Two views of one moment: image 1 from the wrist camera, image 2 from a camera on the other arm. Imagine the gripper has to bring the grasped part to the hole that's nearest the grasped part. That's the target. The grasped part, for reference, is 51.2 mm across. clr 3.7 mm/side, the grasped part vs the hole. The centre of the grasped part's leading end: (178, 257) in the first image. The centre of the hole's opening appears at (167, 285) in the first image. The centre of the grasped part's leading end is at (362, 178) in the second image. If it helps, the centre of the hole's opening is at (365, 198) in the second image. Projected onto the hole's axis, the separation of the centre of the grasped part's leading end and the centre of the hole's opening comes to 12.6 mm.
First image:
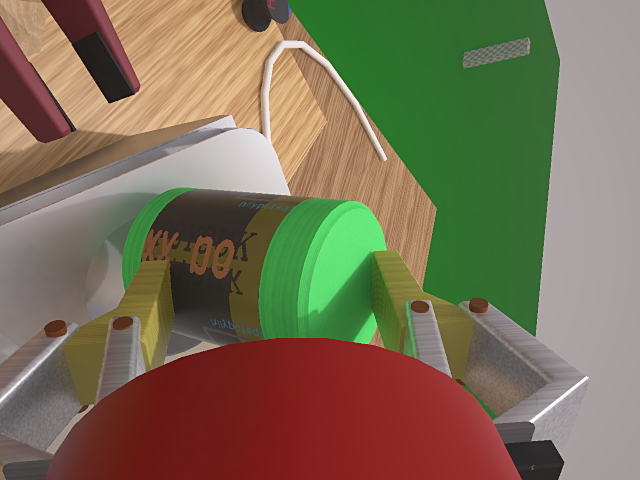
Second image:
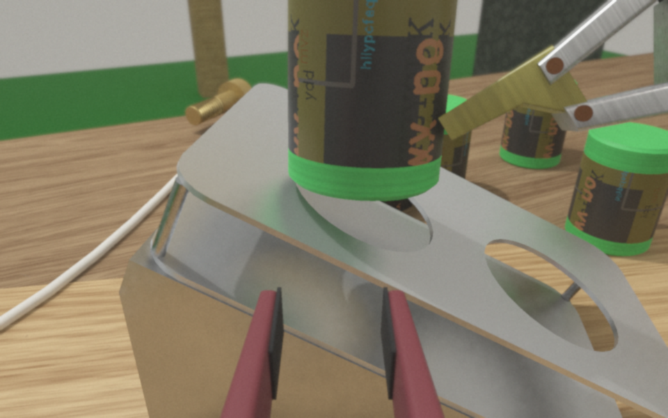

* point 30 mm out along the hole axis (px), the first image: (192, 308)
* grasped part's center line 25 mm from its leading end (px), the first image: (230, 267)
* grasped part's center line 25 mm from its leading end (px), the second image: (366, 104)
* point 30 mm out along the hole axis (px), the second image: (403, 131)
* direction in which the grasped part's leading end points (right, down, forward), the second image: [-0.03, 0.94, 0.34]
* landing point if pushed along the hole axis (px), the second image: (346, 206)
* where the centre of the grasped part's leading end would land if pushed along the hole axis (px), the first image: (168, 250)
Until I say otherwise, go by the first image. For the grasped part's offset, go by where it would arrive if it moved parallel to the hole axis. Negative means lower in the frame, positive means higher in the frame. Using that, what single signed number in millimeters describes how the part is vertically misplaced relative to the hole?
+13.6 mm
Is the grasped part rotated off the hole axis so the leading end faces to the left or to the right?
left
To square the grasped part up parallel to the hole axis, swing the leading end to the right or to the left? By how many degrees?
26 degrees right
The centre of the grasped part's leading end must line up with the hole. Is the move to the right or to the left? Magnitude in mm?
1.4 mm left
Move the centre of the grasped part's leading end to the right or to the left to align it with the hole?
left
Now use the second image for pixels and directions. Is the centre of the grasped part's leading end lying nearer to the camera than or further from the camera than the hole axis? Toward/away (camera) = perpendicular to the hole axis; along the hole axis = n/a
nearer
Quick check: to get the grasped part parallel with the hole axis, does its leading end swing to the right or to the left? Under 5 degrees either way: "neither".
left
